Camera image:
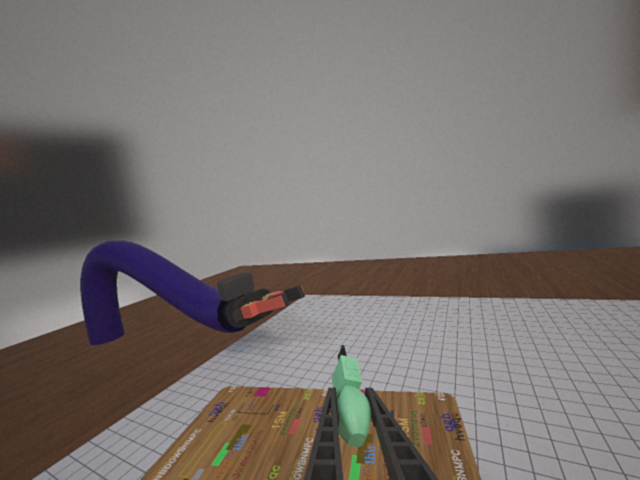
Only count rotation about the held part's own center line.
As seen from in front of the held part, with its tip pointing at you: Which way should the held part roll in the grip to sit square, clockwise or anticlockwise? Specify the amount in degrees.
17 deg clockwise

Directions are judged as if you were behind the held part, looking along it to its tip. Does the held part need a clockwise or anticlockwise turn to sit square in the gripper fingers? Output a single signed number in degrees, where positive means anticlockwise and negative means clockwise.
+17
